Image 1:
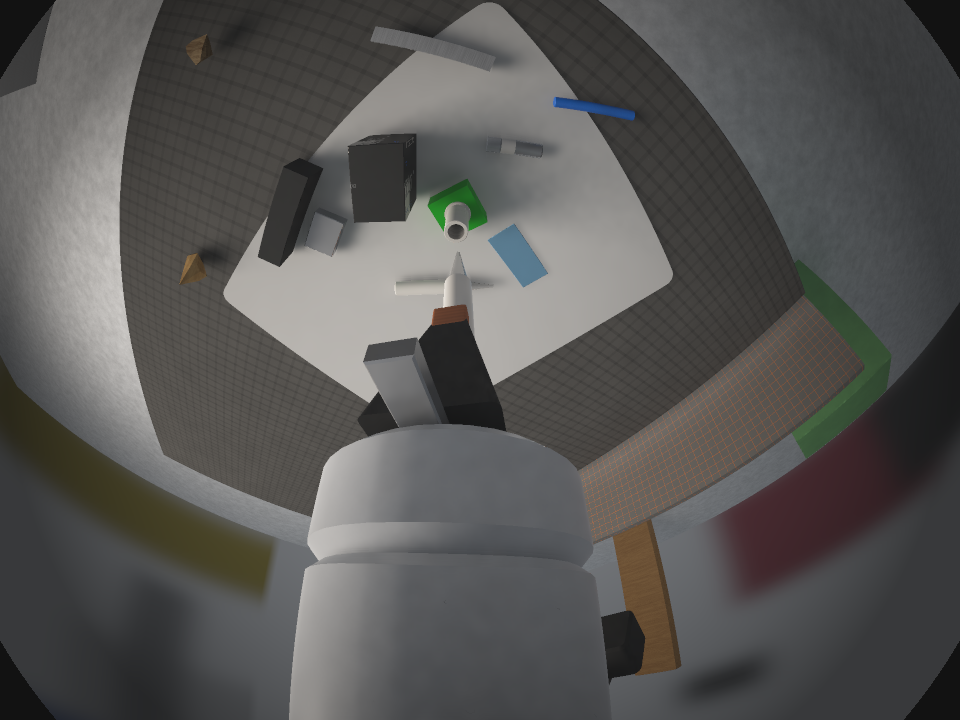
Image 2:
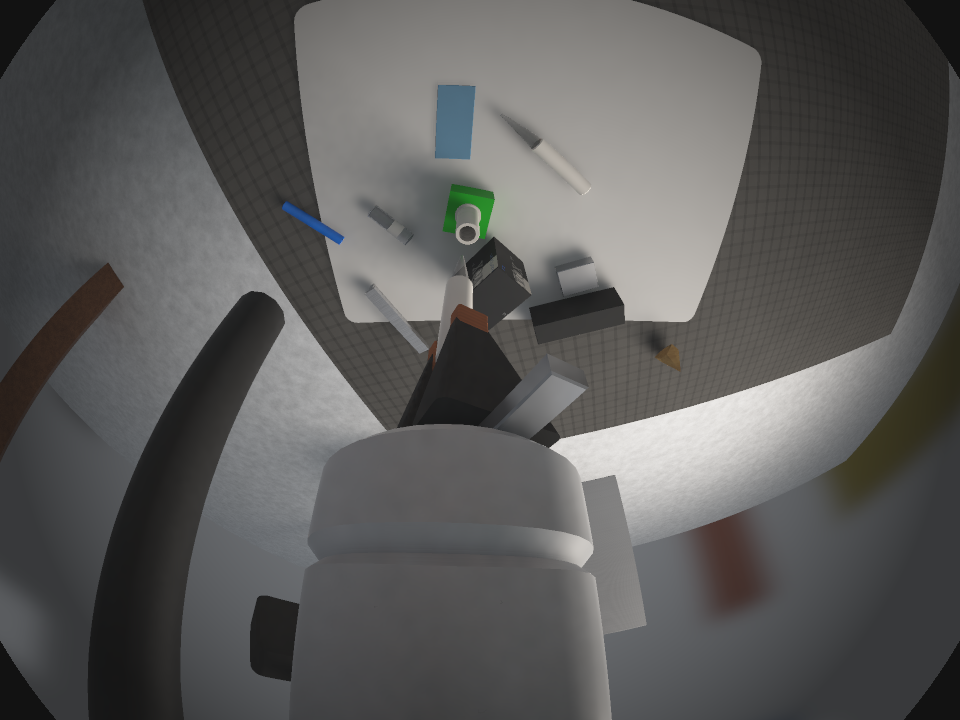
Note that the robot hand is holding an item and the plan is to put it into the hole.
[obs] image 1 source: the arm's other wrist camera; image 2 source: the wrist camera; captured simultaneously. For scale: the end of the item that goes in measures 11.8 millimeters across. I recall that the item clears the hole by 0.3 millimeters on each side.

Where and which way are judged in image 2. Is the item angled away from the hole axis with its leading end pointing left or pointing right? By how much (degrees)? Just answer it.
Right, 1°
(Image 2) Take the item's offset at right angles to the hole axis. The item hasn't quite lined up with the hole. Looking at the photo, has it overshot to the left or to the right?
It has overshot to the left.
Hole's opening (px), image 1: x=456, y=231
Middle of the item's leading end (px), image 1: x=458, y=253
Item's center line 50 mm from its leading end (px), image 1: x=458, y=296
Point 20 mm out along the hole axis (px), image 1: x=455, y=242
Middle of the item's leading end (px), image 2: x=462, y=256
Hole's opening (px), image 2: x=467, y=233
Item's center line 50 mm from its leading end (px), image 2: x=458, y=298
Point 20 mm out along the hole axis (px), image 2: x=467, y=244
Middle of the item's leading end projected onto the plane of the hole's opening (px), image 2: x=463, y=233
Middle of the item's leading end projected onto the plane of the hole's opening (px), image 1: x=459, y=230
